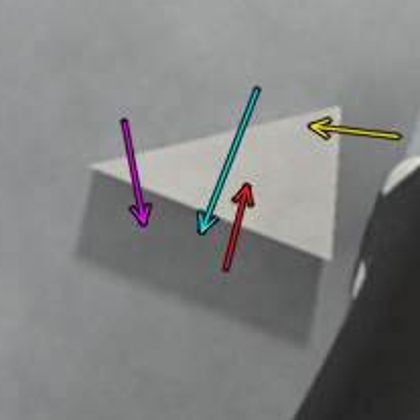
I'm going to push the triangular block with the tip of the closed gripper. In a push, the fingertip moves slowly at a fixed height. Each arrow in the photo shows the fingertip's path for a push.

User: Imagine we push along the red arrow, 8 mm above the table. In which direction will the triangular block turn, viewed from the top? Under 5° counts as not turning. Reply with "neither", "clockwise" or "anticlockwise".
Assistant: neither
